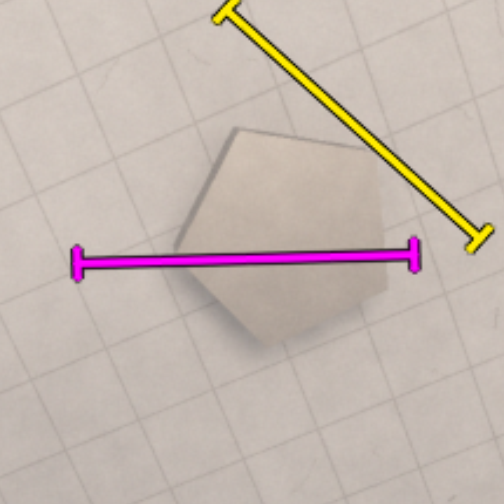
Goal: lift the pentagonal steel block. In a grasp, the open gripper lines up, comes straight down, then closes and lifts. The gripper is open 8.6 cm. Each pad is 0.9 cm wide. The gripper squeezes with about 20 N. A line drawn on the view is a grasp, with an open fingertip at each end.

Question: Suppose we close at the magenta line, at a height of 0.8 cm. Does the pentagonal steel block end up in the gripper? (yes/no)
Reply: yes
